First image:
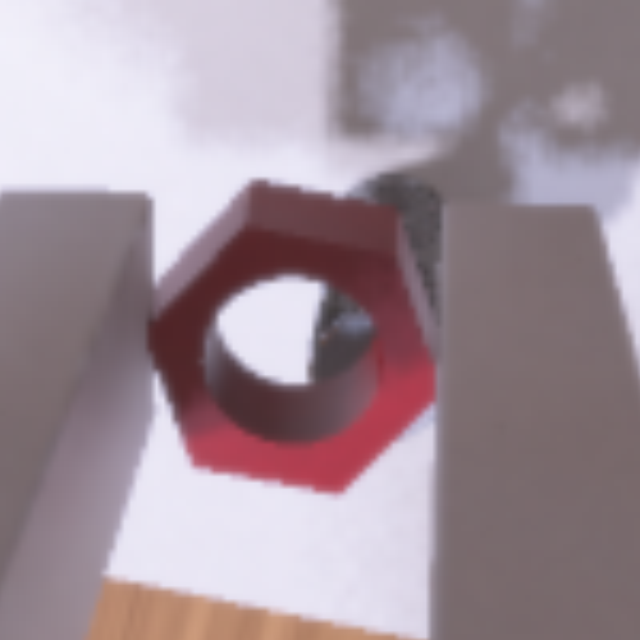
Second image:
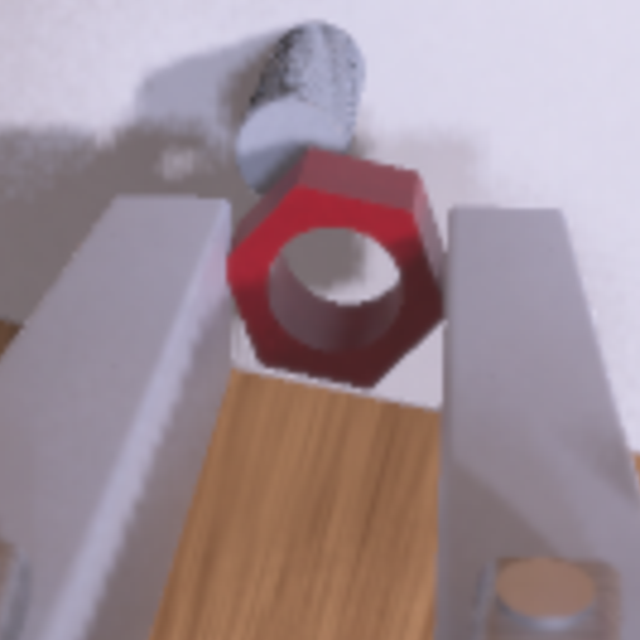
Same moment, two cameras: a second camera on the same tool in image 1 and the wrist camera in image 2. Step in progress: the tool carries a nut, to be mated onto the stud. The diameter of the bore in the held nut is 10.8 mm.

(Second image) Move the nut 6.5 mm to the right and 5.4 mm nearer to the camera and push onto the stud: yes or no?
No. That move goes the wrong way. Shift the nut 6.5 mm to the left and 5.4 mm nearer to the camera. Then slide it straight on.
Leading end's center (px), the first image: [299, 306]
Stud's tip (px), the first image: [379, 379]
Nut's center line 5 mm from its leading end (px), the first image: [295, 338]
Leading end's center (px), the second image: [346, 244]
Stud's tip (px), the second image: [290, 153]
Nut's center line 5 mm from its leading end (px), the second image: [339, 270]
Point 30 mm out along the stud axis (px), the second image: [240, 308]
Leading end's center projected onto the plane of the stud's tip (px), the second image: [349, 228]
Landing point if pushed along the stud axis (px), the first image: [303, 284]

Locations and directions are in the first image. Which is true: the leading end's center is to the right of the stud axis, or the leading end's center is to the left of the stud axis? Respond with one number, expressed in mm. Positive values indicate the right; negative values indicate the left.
-5.9

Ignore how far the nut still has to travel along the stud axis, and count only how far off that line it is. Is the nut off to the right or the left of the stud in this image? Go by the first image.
The left
